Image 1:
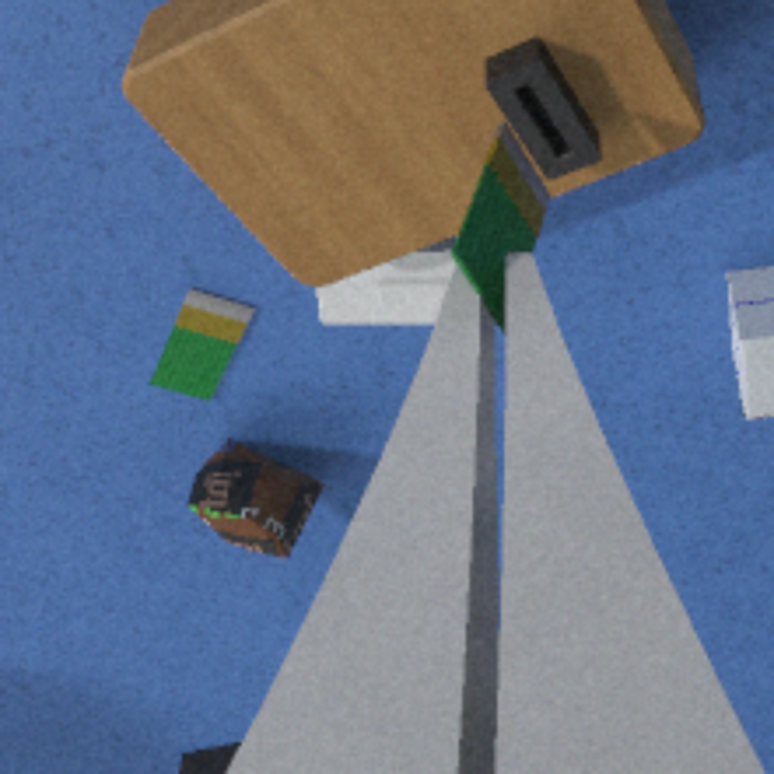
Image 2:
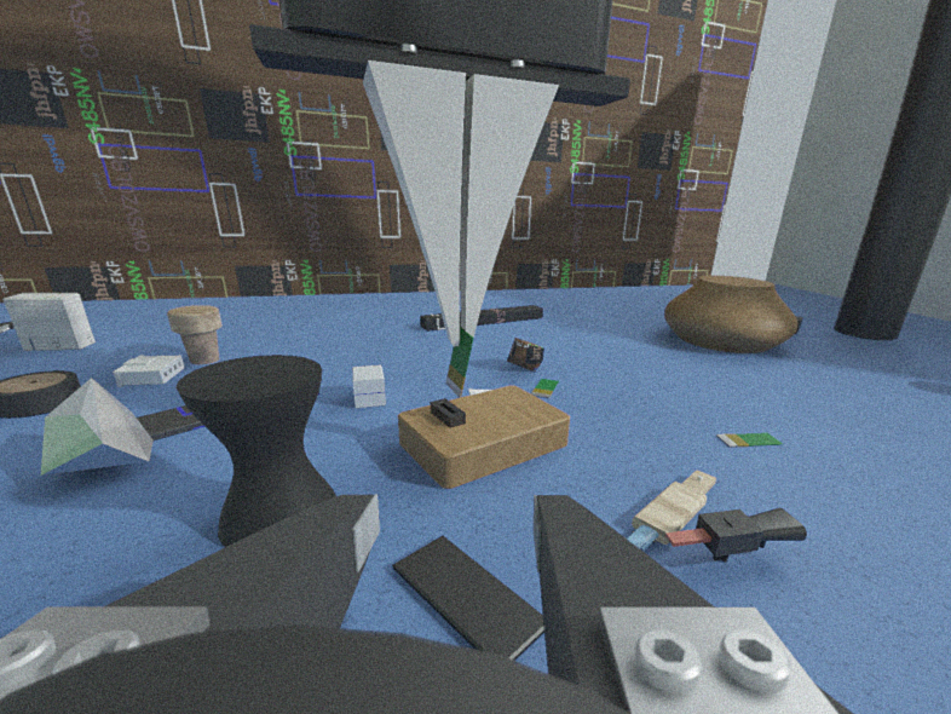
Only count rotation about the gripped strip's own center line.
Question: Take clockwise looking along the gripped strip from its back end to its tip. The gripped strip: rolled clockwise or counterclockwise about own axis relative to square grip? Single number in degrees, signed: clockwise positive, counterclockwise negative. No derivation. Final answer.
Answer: -19.1
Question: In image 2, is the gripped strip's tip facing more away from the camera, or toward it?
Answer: away
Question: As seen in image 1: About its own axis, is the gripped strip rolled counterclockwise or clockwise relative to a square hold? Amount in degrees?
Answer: counterclockwise, 19.1°
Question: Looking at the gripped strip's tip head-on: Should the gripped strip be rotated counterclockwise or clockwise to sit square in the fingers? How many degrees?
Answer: counterclockwise, 19.1°
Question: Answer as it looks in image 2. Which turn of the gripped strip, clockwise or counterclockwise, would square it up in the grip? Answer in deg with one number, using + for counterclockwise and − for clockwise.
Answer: -19.1
